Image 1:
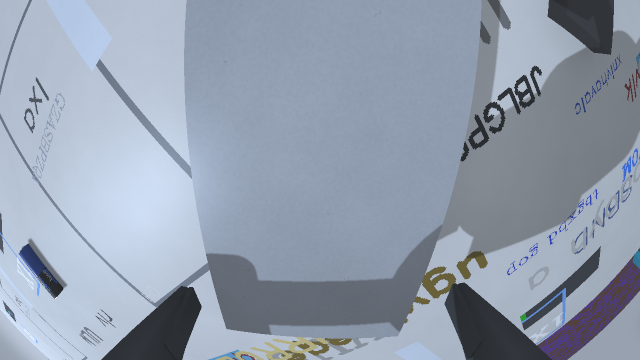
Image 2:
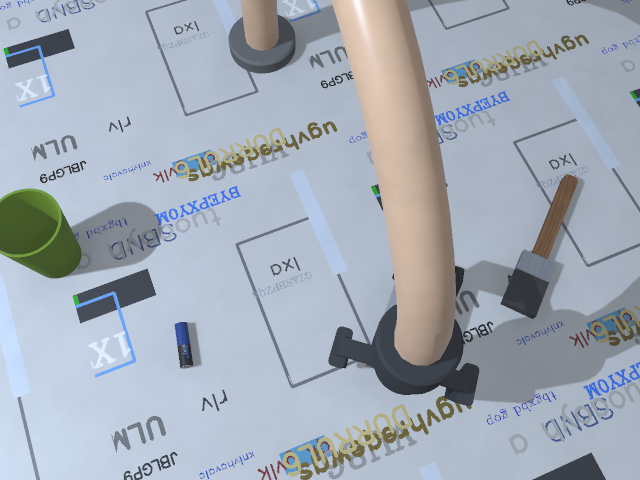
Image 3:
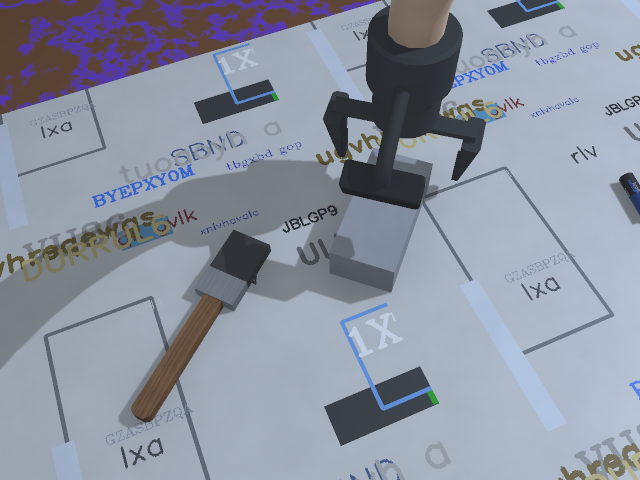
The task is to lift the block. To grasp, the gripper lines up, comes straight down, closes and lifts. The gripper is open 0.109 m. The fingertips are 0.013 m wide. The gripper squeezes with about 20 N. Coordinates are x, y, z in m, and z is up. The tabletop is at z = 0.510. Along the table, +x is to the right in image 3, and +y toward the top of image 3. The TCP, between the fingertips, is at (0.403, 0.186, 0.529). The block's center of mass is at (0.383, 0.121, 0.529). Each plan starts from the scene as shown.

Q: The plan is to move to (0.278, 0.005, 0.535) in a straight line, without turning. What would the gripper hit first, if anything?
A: The block

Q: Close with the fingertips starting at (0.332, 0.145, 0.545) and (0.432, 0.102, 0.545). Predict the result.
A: It's held firmly, and lifts cleanly.

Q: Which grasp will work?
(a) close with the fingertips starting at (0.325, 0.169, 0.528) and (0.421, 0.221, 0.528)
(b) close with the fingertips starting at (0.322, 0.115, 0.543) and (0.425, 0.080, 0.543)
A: (b)

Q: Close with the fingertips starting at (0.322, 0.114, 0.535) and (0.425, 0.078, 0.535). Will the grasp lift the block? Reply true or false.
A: true

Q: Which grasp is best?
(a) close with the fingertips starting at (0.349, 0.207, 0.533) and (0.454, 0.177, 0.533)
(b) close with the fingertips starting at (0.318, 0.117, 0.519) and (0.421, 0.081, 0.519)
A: (b)

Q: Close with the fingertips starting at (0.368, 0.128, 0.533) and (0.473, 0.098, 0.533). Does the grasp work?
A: No
